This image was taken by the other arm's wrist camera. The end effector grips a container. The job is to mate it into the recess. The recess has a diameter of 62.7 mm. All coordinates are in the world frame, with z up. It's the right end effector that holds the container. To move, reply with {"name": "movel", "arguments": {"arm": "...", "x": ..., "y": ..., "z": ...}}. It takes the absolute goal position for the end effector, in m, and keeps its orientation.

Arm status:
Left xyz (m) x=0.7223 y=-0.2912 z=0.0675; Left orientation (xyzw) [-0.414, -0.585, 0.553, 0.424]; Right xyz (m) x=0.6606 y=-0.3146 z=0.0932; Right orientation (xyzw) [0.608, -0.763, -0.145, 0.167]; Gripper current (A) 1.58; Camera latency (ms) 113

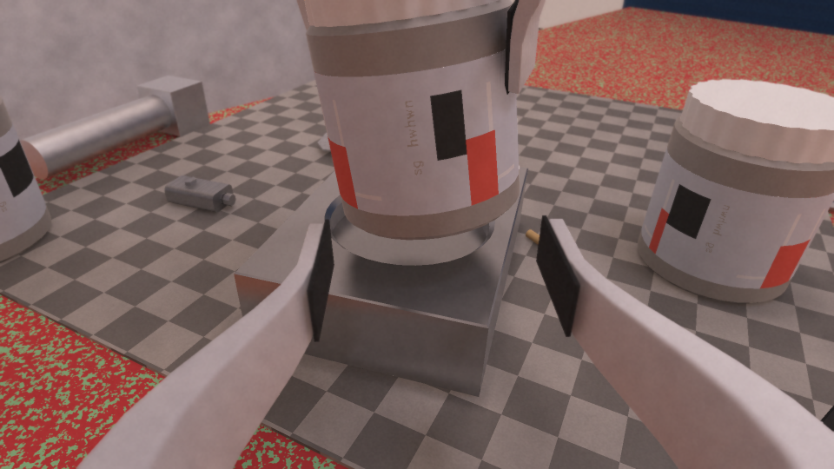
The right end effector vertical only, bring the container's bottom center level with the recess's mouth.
{"name": "movel", "arguments": {"arm": "right", "x": 0.6606, "y": -0.3146, "z": 0.0772}}

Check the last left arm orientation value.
[-0.414, -0.585, 0.553, 0.424]

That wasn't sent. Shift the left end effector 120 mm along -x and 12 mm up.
{"name": "movel", "arguments": {"arm": "left", "x": 0.6023, "y": -0.2912, "z": 0.0795}}
